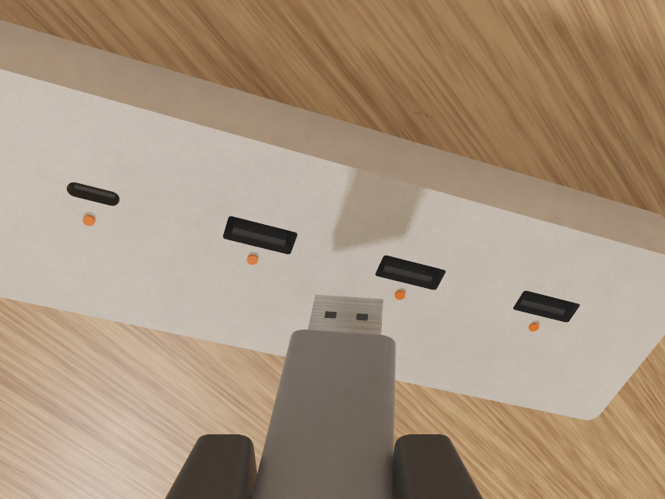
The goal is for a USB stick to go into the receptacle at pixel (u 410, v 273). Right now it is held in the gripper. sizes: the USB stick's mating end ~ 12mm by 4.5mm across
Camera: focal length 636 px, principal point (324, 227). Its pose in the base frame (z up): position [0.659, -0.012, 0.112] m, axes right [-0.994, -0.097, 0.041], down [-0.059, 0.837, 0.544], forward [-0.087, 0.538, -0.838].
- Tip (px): (348, 306)
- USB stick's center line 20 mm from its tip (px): (338, 386)
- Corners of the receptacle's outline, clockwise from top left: (384, 254), (446, 270), (435, 290), (374, 275)
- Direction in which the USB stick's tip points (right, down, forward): [0.11, -0.49, 0.86]
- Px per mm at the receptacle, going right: 5.4
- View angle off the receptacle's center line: 38°
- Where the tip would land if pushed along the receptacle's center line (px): (346, 282)
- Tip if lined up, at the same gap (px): (416, 296)

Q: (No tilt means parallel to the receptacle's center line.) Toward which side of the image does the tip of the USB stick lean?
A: Right

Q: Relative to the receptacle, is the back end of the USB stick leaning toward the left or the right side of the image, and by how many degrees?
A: Toward the left side, 8 degrees

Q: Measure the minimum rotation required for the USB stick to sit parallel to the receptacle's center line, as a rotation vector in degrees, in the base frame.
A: [-2, -9, 0]

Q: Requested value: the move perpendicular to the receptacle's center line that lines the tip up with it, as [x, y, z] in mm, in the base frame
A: [-11.7, -3.0, 0.0]

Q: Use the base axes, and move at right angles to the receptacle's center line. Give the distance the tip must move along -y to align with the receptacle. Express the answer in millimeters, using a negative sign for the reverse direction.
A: 3.0

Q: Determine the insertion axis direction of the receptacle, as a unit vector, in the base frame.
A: [0.00, 0.00, -1.00]

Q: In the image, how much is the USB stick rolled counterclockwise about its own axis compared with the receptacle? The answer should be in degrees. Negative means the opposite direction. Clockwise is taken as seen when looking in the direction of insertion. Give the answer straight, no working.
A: 19

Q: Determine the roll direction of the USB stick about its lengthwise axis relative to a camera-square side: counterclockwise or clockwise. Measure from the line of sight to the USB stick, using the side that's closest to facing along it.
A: Counterclockwise

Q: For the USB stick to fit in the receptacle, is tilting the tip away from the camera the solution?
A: No
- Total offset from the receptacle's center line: 12.1 mm
